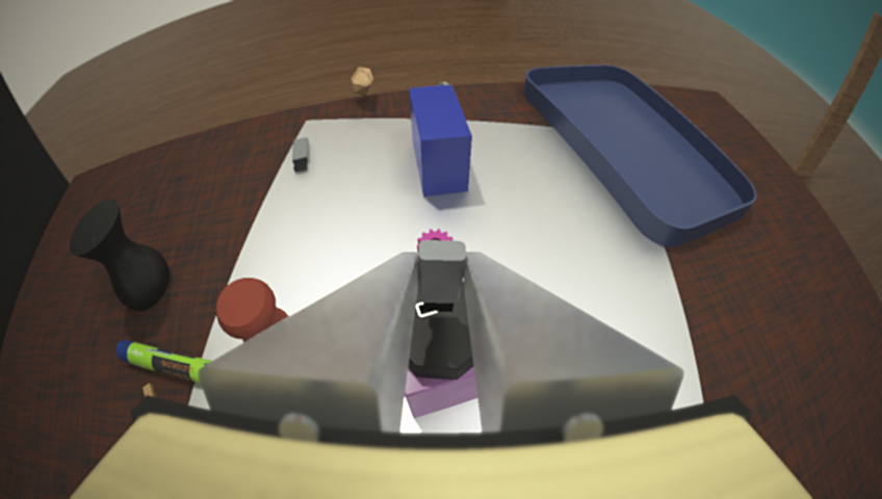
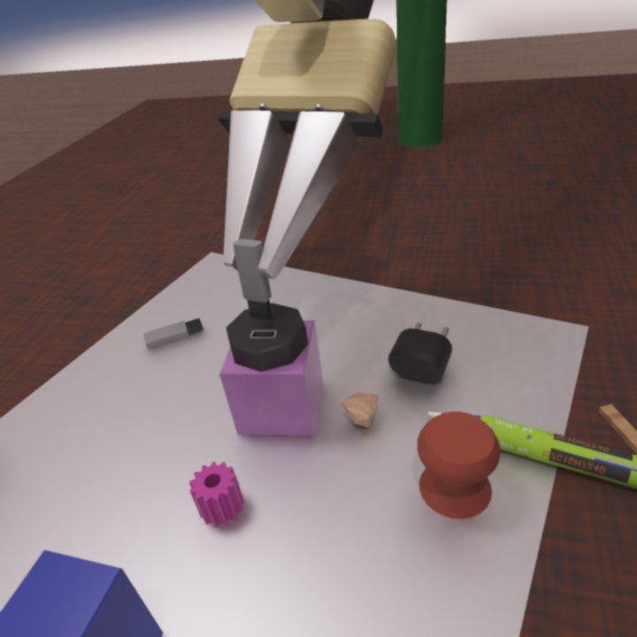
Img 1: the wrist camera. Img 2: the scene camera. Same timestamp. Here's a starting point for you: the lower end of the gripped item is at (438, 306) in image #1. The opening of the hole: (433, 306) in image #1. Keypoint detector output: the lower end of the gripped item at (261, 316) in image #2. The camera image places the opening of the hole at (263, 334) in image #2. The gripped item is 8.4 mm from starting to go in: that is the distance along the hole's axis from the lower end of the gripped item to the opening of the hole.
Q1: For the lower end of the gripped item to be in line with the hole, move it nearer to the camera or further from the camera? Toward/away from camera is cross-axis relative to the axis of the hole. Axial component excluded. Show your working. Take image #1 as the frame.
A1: Image #1: leading end at (438, 306), hole at (433, 306)
Image #2: leading end at (261, 316), hole at (263, 334)
Let g be the gap along the axis, d the offset away from image #1's camera, and s the offset to the right in image #1
s ≈ 2.1 mm
In image #1 it looks -0.2 mm out along the axis: 0.47 g + 0.88 d - 0.01 s = -0.2
In image #2 it looks 9.7 mm out along the axis: 0.8 g - 0.49 d + 0.35 s = 9.7
Solving: g = 8.4 mm, d = -4.7 mm
Answer: Further
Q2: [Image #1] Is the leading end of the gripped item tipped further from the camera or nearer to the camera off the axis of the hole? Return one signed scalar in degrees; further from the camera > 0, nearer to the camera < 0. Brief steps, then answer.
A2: Leading end at (438, 306)
30 mm back along its center line: (440, 272)
If it were straight, that would be at (437, 266)
The difference has a component of 5.9 px nearer to the camera
At about 2.43 px/mm, that's 5.9 / 2.43 = 2.4 mm
Its tail end leans asin(2.4 / 30) = 5° that way, so its leading end points further from the camera
Answer: 5
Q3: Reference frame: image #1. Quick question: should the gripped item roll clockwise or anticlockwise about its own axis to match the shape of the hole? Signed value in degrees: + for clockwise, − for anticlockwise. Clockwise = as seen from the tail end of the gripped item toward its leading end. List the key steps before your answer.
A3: Across its leading end, its midline runs from (423, 306) to (452, 307)
Matched to the hole, that would run from (424, 310) to (451, 302)
So it's rolled about 18° clockwise
Answer: -18
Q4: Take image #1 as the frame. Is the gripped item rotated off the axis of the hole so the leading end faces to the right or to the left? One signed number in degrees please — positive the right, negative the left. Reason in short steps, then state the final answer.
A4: Leading end at (438, 306)
30 mm back along its center line: (440, 272)
If it were straight, that would be at (437, 266)
The difference has a component of 3.0 px to the right
At about 2.92 px/mm, that's 3.0 / 2.92 = 1.0 mm
Its tail end leans asin(1.0 / 30) = 2° that way, so its leading end points to the left
Answer: -2
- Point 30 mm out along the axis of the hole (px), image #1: (431, 268)
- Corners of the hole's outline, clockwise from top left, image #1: (417, 305), (444, 297), (448, 307), (420, 315)
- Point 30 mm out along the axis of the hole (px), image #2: (253, 289)
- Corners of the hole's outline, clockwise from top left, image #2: (253, 331), (275, 331), (273, 336), (251, 337)
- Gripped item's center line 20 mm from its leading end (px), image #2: (255, 284)
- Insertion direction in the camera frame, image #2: [0.11, 0.80, 0.59]
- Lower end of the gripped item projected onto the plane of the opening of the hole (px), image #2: (263, 328)
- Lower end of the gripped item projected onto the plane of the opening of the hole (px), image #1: (438, 315)
